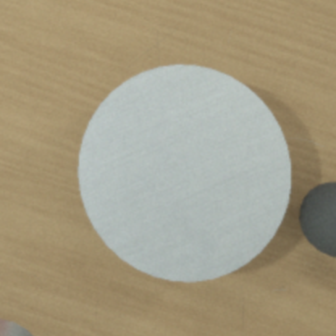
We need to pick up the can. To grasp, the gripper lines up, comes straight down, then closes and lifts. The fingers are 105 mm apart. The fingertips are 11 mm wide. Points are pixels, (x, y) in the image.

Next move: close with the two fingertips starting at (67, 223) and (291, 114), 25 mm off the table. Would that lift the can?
Yes
